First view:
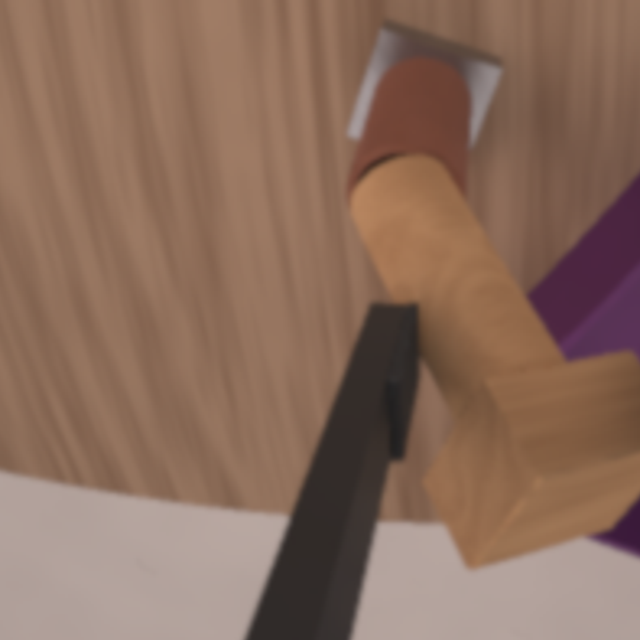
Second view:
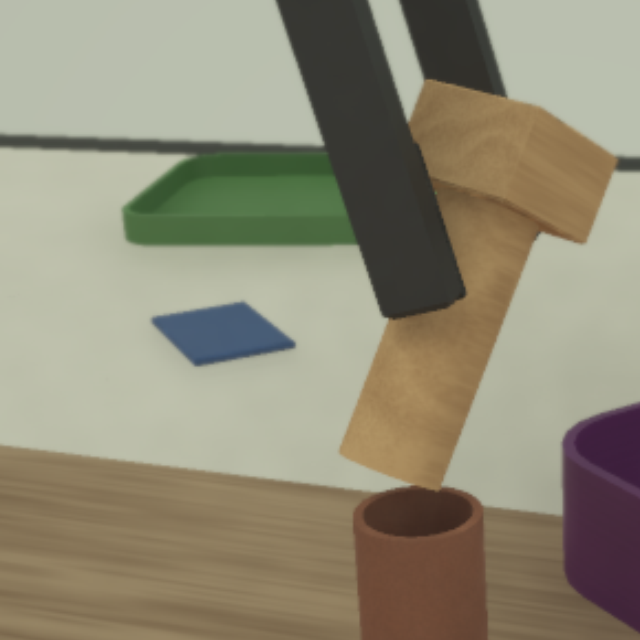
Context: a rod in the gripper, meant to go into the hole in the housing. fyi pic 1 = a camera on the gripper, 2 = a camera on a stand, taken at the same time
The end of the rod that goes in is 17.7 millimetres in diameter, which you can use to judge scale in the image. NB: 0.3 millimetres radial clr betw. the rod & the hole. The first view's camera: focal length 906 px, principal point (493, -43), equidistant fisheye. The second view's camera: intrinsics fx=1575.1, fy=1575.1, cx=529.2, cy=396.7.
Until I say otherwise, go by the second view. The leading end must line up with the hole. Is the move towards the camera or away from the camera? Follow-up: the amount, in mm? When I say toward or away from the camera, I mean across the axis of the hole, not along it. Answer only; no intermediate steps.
Towards, 1.9 mm

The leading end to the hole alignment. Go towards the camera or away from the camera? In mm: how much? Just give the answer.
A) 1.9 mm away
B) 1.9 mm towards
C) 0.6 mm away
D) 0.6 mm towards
B

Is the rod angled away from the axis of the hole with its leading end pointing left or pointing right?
Left

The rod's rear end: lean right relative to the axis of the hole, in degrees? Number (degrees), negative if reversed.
24

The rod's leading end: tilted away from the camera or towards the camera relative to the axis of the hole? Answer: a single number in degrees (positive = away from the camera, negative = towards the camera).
-19

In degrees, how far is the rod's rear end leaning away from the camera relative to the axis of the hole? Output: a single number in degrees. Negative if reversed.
19

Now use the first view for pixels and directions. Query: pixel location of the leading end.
(399, 195)

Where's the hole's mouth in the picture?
(405, 197)

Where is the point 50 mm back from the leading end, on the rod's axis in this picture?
(538, 437)

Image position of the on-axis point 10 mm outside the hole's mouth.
(400, 229)

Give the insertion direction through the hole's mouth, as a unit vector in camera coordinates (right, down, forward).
[0.01, -0.30, 0.95]

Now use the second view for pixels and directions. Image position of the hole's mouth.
(417, 512)

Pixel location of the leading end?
(388, 471)

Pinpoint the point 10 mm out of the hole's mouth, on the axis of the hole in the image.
(414, 456)

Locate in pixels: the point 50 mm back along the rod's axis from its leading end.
(497, 185)

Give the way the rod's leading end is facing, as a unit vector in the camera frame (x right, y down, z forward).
[-0.36, 0.93, 0.01]

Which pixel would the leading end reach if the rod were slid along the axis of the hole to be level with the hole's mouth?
(391, 509)

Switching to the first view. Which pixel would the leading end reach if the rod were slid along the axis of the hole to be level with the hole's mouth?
(403, 174)
